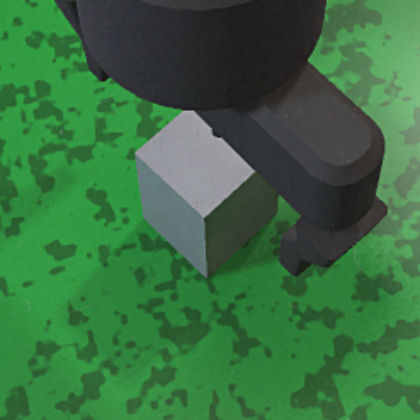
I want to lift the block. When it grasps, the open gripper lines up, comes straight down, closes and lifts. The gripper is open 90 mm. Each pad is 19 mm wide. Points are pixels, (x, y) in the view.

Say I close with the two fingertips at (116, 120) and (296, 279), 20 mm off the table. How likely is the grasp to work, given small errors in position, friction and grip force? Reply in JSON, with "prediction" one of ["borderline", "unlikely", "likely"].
{"prediction": "likely"}
